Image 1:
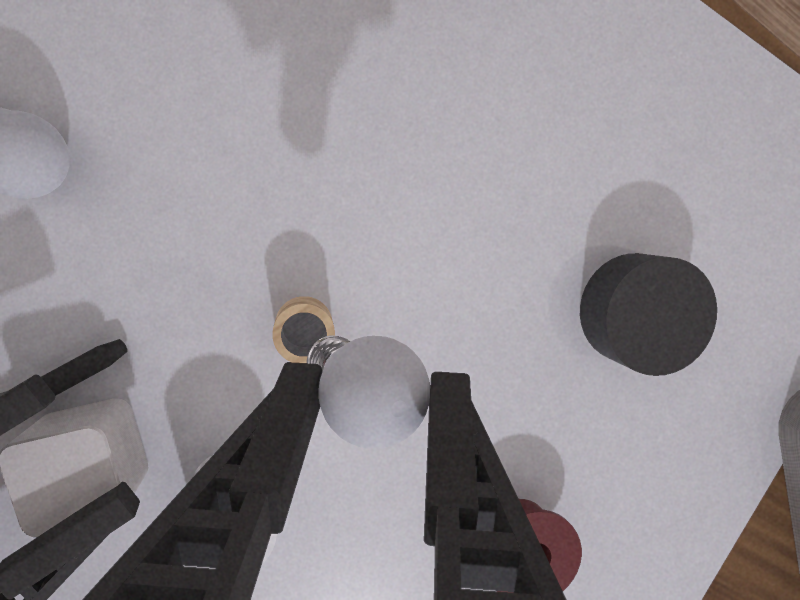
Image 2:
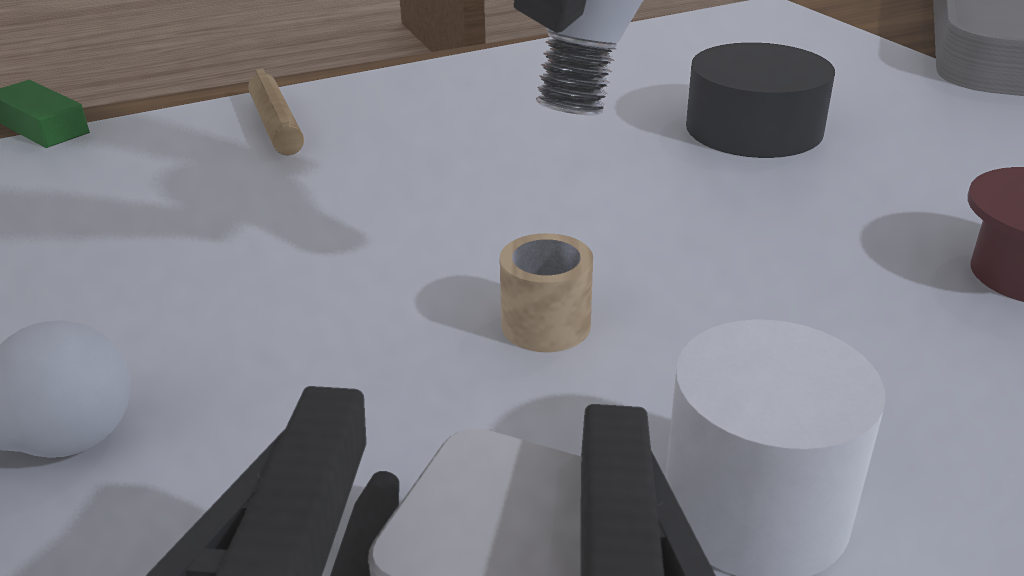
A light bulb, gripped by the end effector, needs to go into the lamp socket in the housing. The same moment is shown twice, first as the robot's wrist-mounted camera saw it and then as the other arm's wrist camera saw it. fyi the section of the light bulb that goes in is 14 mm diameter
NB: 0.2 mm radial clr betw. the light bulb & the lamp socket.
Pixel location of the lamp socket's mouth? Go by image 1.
[304, 334]

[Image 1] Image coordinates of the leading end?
[330, 359]

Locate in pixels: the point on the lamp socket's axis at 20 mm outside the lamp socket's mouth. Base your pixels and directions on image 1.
[303, 348]

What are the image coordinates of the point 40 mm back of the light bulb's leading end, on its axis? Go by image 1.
[394, 405]

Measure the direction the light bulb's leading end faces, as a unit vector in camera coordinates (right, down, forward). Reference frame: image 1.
[-0.44, -0.15, 0.89]

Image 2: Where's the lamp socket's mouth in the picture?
[546, 256]

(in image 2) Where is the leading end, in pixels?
[569, 107]

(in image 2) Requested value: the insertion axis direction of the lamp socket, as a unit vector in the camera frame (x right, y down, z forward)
[0.02, 0.83, 0.55]

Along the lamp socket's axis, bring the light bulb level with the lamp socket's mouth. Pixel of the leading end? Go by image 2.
[566, 243]

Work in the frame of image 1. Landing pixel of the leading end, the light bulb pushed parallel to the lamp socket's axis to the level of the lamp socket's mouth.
[326, 335]

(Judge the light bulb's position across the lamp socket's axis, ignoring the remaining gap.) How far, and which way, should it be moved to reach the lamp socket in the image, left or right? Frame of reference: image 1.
7.1 mm left

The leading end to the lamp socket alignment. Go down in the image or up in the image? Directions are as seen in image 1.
Up

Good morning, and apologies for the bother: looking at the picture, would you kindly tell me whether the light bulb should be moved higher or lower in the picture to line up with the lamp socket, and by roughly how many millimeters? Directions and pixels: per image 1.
Higher, by 0.6 mm

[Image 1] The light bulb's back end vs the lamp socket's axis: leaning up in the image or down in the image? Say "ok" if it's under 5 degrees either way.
ok

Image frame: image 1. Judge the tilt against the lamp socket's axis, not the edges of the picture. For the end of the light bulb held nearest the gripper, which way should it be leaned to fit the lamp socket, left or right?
left

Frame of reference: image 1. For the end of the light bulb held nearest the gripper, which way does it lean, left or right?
right

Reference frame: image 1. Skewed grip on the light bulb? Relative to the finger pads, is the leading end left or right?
Left
